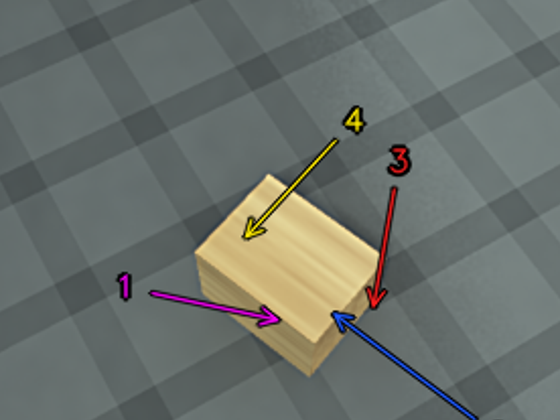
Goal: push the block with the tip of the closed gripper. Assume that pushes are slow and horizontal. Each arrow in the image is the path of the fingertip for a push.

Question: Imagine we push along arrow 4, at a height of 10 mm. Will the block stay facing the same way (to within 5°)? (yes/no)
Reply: no
